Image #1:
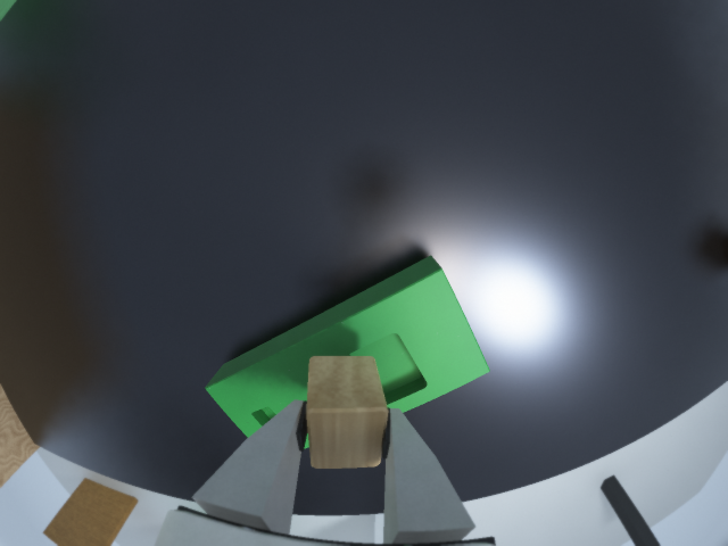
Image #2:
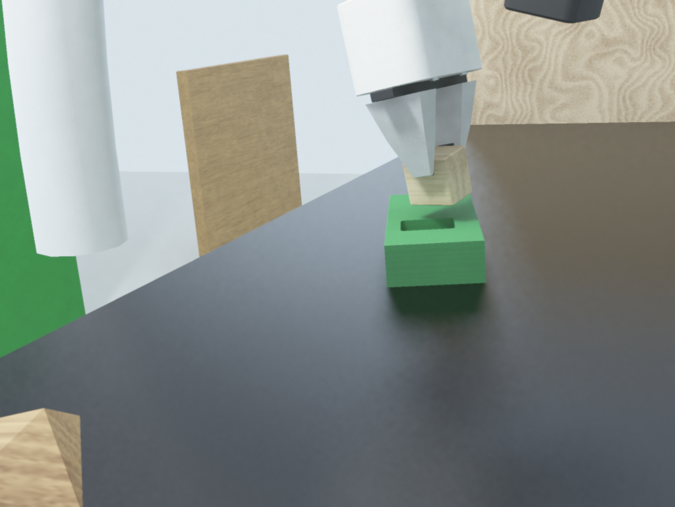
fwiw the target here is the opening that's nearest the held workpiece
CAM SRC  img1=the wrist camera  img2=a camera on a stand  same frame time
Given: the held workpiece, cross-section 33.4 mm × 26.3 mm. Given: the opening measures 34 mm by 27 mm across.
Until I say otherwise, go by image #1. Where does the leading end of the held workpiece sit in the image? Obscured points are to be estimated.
(341, 386)
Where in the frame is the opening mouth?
(387, 372)
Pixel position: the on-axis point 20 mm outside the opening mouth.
(388, 399)
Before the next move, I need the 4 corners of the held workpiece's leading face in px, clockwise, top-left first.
(311, 356), (372, 356), (367, 411), (313, 412)
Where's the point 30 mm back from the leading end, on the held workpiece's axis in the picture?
(346, 440)
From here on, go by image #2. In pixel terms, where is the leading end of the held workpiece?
(441, 198)
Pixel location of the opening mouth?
(427, 224)
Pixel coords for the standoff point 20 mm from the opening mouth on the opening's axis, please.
(425, 193)
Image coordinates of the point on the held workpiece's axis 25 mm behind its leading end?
(434, 161)
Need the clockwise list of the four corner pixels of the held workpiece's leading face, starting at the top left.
(411, 205), (430, 191), (472, 192), (453, 205)
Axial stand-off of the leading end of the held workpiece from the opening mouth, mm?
12.3 mm
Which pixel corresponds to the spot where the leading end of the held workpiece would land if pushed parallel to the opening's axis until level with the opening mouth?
(442, 217)
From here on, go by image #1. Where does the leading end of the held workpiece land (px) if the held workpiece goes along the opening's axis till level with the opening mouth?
(344, 371)
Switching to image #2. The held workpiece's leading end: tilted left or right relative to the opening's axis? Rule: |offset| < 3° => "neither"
right
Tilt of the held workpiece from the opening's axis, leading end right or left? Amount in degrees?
right, 8°
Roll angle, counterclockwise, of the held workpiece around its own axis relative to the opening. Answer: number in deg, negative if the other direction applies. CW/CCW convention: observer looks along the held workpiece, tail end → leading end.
-33
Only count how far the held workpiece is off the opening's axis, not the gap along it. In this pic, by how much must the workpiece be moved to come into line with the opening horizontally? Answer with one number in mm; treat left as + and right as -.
+9.8 mm
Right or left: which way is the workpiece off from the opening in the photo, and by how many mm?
Right, 9.8 mm
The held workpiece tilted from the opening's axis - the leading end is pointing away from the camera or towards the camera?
away
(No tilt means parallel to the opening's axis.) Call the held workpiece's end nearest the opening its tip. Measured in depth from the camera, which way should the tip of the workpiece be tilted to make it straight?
Toward the camera
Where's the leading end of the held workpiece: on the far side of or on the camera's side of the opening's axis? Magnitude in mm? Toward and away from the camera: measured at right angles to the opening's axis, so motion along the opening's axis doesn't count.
far side, 17.1 mm
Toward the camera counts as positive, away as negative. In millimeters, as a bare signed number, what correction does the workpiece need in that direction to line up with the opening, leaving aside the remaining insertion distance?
17.1
